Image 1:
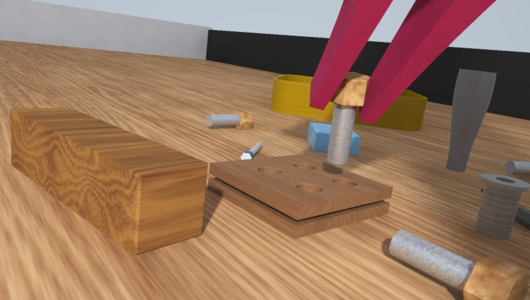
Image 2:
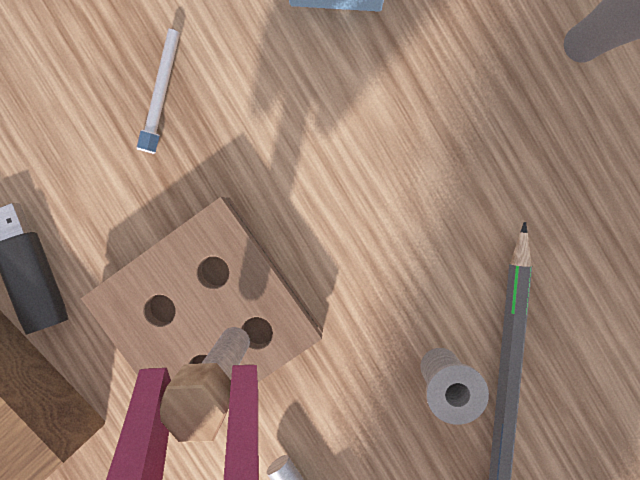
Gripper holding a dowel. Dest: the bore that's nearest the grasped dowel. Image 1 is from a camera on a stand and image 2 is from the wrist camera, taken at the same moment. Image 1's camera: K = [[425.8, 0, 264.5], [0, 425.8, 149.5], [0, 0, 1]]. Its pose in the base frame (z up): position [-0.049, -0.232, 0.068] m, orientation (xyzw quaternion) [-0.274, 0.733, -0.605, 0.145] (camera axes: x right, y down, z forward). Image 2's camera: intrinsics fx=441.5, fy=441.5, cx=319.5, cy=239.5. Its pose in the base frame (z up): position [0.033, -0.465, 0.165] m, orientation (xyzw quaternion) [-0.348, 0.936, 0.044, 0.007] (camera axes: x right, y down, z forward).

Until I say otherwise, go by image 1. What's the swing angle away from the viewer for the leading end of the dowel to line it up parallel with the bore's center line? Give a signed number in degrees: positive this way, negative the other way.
-10.0

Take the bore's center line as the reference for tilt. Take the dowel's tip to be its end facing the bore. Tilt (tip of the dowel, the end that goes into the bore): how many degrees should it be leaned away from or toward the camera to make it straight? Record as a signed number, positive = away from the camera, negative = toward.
-10.0°

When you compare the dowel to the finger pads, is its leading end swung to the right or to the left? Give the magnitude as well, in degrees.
right, 11.5 deg
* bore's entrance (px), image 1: (344, 181)
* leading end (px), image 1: (336, 160)
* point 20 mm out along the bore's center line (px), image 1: (351, 140)
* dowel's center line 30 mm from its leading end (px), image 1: (346, 97)
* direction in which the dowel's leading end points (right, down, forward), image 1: [-0.08, 0.92, 0.39]
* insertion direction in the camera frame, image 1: [-0.12, 0.97, 0.23]
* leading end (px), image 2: (235, 340)
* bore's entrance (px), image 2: (256, 333)
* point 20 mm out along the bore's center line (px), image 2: (244, 351)
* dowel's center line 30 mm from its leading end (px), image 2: (203, 392)
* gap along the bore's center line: 10.0 mm
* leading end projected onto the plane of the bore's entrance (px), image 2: (241, 332)
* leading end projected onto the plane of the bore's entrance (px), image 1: (333, 180)
